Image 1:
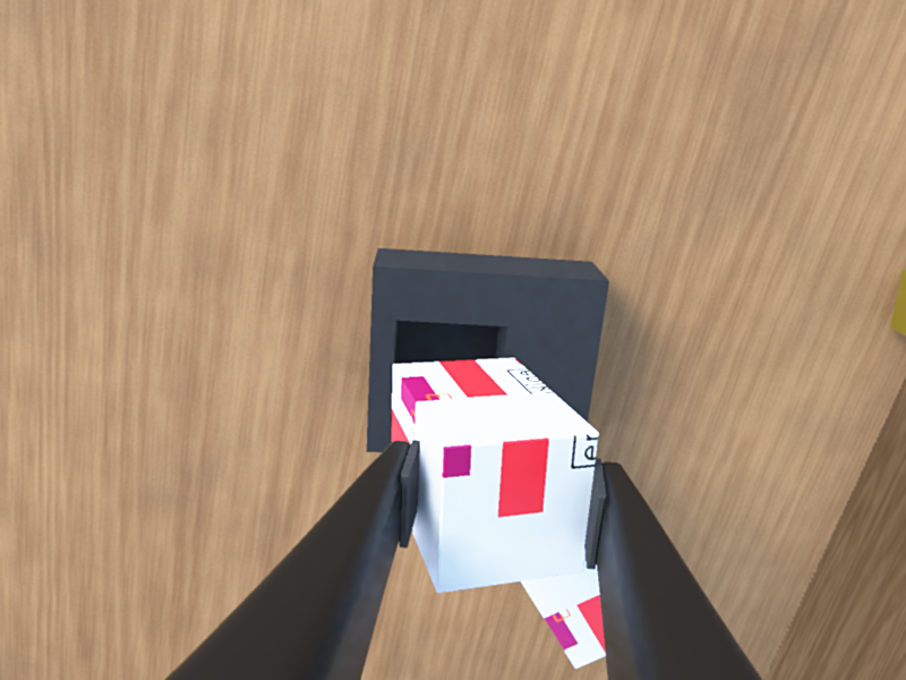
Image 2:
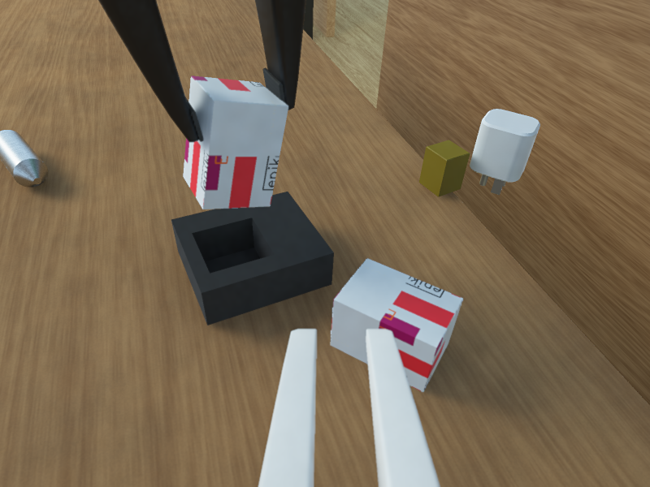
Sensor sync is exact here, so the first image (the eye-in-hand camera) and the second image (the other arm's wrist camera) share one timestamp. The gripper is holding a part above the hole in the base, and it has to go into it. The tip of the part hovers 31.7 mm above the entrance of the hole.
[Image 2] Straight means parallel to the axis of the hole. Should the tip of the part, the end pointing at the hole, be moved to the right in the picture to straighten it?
Yes
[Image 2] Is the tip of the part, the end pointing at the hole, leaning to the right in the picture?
No
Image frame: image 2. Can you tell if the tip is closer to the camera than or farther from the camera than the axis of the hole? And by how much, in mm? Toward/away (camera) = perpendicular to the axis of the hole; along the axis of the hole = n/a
Farther, 1.1 mm
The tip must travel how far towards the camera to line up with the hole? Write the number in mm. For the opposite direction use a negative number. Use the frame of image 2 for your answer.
+1.1
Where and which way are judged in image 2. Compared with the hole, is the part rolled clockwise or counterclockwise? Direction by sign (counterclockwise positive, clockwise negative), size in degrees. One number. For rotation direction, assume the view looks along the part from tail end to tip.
+1
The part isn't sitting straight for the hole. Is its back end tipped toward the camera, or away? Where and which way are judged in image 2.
Away
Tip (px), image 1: (452, 418)
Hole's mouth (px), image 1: (447, 375)
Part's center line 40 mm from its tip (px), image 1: (503, 493)
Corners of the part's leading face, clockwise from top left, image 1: (392, 364), (513, 357), (506, 468), (390, 480)
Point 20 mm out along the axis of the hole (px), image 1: (449, 403)
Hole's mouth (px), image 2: (232, 243)
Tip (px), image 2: (226, 191)
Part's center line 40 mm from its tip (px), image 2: (236, 110)
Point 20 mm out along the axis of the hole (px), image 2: (228, 212)
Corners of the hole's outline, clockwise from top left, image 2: (191, 233), (251, 217), (274, 254), (209, 273)
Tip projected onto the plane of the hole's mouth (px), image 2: (232, 242)
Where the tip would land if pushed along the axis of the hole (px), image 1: (448, 371)
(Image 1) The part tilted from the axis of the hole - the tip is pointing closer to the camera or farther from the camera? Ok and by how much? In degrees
Farther, 2°
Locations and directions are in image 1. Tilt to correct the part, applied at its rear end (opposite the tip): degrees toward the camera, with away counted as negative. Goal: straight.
-2°
